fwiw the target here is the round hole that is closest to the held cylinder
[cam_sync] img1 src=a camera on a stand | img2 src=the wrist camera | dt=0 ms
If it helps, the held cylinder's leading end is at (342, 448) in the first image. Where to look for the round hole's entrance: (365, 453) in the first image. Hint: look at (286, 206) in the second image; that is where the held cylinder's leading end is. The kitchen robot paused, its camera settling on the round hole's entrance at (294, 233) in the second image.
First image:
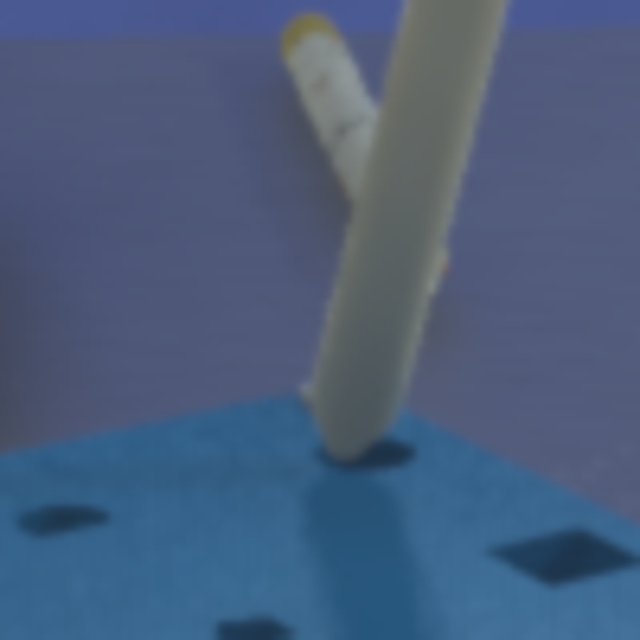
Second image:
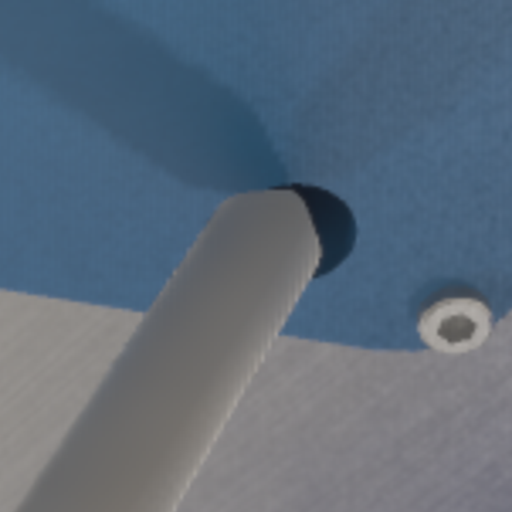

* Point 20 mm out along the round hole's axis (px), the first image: (364, 251)
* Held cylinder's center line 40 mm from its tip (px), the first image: (431, 97)
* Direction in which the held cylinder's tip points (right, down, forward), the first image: [-0.19, 0.74, 0.64]
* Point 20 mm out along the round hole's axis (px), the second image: (308, 405)
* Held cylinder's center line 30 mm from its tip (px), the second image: (142, 435)
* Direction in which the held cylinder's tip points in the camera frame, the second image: [0.44, -0.52, 0.73]
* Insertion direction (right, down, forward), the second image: [0.08, -0.61, 0.79]
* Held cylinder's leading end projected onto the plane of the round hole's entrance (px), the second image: (285, 193)
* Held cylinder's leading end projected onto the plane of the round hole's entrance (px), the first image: (342, 465)
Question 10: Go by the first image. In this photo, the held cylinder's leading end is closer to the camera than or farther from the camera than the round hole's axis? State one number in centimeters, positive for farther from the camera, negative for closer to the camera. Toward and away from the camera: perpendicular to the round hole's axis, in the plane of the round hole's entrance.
-0.33
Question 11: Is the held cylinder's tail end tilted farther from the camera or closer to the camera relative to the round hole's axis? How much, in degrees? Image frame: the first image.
Closer, 18 degrees
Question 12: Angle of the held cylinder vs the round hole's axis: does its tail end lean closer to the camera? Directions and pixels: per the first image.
Yes
